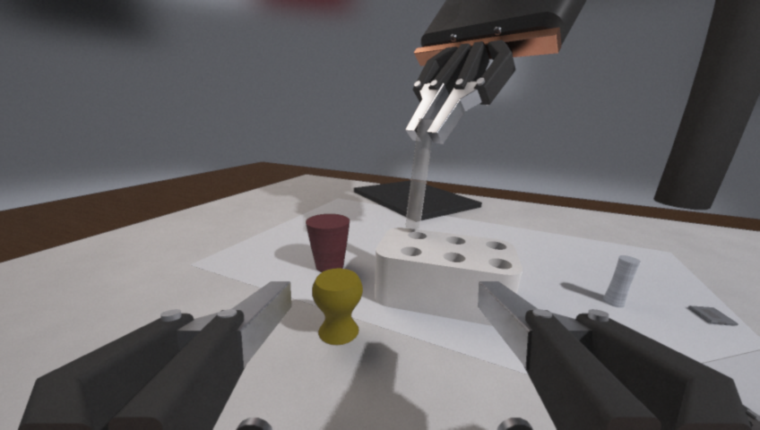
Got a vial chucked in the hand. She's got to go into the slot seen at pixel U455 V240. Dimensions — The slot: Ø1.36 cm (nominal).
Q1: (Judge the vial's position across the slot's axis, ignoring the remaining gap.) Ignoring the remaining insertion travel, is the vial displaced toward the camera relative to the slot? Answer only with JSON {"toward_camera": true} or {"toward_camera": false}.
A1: {"toward_camera": false}
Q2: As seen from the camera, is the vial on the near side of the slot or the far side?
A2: far
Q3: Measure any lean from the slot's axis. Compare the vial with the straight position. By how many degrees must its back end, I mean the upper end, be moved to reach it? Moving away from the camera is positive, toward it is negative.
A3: -4°
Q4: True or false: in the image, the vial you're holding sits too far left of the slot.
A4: True
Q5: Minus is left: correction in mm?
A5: 31.3 mm
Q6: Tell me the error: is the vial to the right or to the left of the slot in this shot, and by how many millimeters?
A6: To the left, 31.3 millimeters
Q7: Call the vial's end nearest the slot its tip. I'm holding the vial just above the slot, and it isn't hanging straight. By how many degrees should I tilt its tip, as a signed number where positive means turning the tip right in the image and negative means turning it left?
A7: 3°
